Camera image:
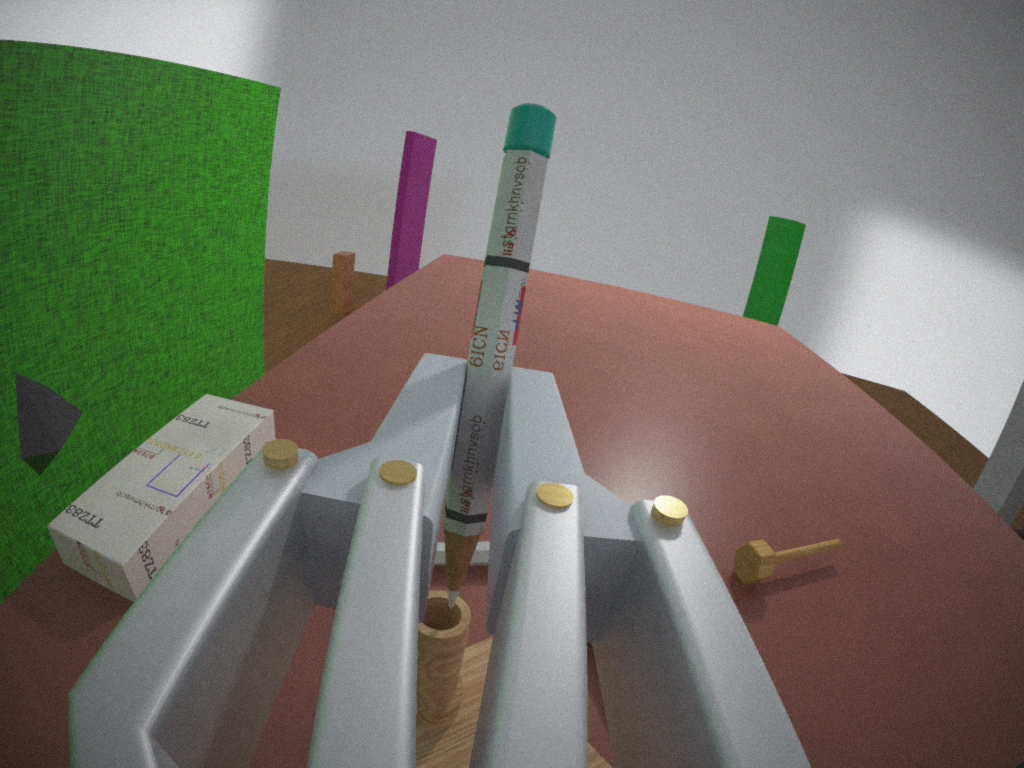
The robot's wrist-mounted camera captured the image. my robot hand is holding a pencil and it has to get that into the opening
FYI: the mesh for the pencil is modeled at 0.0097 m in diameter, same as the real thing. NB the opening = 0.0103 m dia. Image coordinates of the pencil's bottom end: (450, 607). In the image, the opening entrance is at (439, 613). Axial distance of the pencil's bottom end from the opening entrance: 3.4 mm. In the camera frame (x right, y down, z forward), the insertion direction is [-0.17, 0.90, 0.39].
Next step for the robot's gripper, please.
Tilt the pencil's rear end 17° toward the camera, pivoting on its bottom. Move the pencil 0.0024 m left. Then push it straight in.

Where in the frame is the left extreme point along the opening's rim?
(417, 609)

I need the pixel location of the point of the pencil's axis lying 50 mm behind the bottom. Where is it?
(485, 391)

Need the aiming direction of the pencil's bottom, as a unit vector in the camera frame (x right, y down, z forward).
[-0.17, 0.98, 0.11]

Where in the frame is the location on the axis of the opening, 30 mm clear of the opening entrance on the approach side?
(452, 516)

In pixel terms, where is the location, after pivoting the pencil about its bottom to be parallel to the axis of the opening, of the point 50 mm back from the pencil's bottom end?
(480, 414)

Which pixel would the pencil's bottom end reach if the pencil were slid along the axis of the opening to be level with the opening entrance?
(449, 616)

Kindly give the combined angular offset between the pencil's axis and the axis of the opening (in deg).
17°
